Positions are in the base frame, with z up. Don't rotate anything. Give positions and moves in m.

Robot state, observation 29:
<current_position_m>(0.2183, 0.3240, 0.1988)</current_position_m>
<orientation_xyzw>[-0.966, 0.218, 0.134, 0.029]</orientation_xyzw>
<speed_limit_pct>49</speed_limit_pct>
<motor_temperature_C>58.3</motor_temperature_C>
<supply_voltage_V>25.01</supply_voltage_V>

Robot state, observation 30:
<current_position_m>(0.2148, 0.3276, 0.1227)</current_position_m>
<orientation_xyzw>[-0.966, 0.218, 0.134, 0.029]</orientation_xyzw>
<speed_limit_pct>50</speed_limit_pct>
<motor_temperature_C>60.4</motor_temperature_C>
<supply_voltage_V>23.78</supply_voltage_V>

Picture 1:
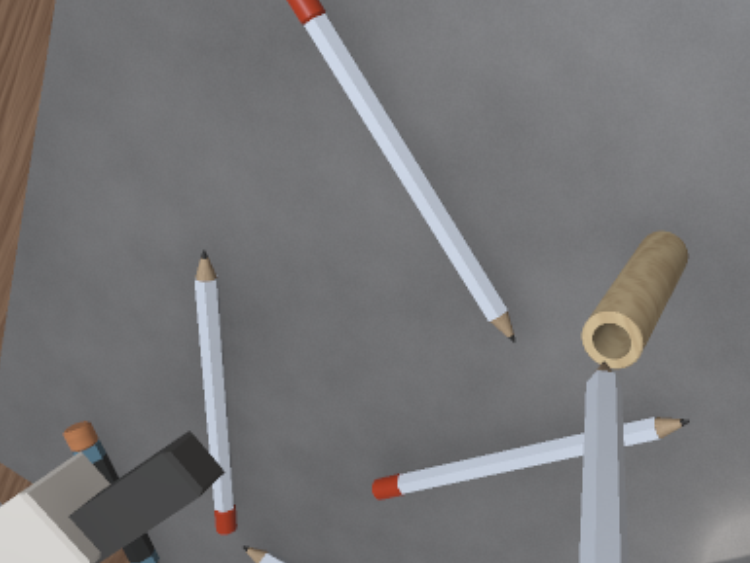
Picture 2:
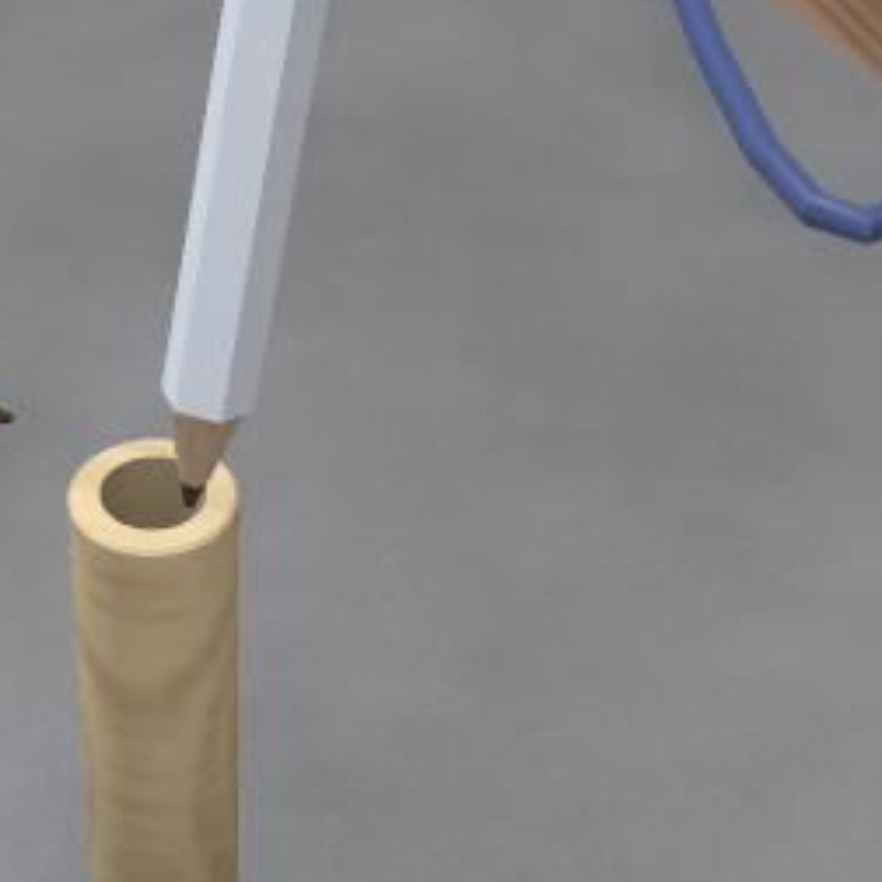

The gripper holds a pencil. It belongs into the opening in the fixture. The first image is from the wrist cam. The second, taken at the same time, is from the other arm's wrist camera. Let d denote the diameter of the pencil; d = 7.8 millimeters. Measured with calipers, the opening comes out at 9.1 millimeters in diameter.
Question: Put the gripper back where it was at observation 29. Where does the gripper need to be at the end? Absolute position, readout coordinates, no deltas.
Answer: (0.2183, 0.3240, 0.1988)
